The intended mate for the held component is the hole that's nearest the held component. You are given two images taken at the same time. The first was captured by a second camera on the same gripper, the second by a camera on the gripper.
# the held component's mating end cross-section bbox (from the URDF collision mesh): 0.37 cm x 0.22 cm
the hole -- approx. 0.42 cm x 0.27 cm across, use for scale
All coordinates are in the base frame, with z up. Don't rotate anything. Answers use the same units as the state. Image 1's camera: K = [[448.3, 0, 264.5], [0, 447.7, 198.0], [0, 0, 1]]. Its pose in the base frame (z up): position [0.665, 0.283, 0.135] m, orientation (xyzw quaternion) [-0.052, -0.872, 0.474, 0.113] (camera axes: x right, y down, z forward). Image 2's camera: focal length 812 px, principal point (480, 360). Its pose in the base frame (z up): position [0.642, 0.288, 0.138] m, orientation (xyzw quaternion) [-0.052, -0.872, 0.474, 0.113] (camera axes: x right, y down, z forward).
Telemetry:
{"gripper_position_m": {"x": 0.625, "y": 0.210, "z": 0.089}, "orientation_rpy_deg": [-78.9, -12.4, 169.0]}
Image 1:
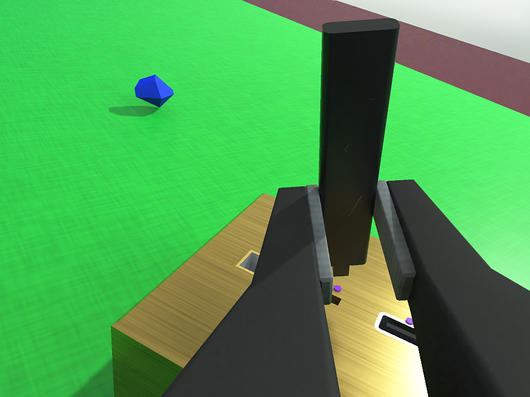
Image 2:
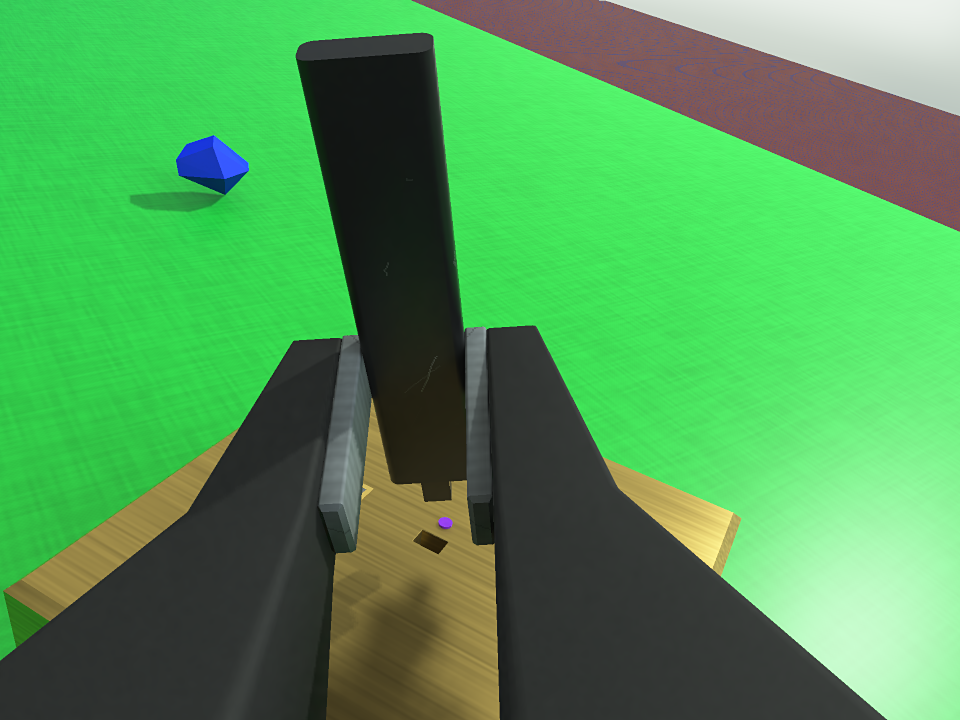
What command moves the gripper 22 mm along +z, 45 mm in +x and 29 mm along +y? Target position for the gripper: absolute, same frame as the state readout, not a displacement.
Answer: {"x": 0.670, "y": 0.239, "z": 0.111}
